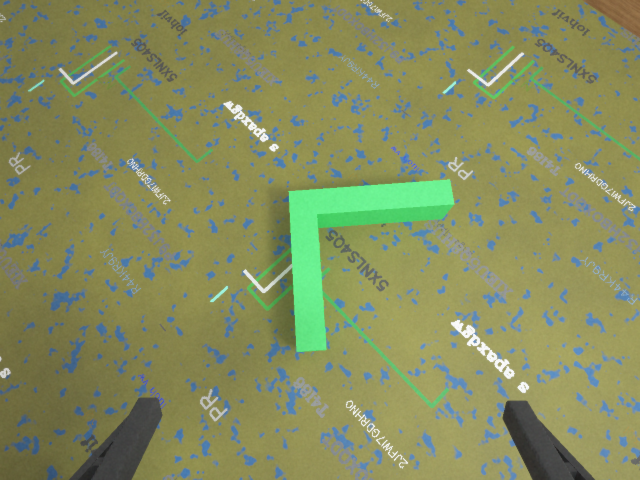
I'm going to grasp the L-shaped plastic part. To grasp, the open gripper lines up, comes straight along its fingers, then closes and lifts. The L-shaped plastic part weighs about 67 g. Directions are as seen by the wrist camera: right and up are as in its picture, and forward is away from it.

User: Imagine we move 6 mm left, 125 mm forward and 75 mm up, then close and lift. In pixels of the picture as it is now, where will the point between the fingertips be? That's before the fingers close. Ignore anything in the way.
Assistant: (315, 195)

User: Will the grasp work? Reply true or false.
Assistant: false
